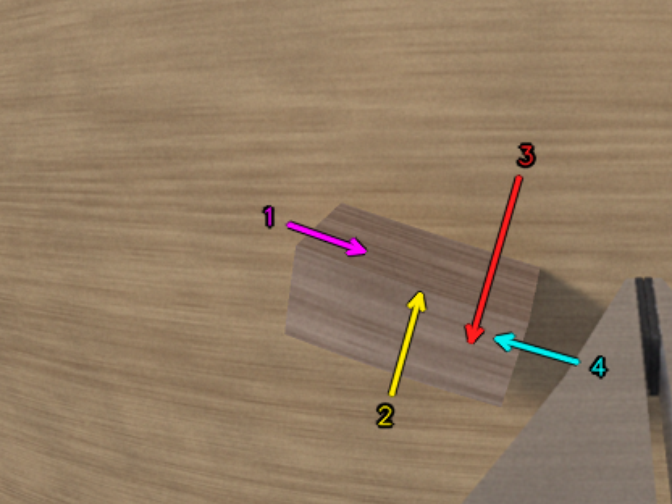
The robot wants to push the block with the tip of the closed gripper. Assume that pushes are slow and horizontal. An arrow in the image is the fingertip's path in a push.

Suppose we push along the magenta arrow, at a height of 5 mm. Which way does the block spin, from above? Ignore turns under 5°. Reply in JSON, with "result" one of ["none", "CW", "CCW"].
{"result": "none"}
